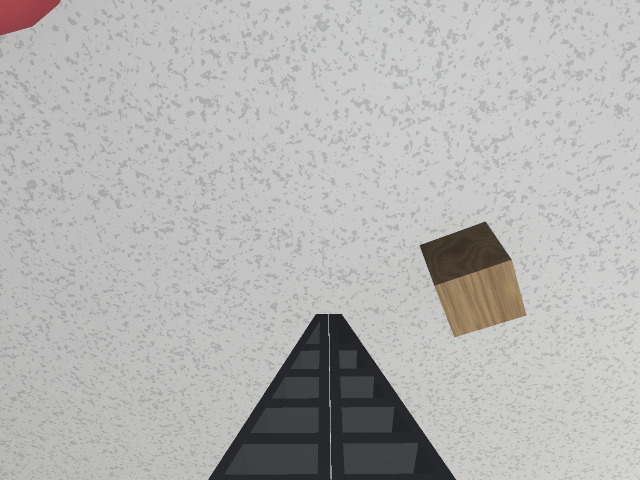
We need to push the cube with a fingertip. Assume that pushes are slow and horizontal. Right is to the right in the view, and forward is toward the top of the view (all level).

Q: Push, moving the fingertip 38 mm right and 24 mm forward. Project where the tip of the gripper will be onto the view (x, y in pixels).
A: (440, 276)

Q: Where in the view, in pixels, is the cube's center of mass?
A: (470, 278)

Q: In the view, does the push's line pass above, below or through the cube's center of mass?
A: Above it

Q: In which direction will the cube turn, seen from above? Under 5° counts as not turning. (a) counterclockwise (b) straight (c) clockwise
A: c
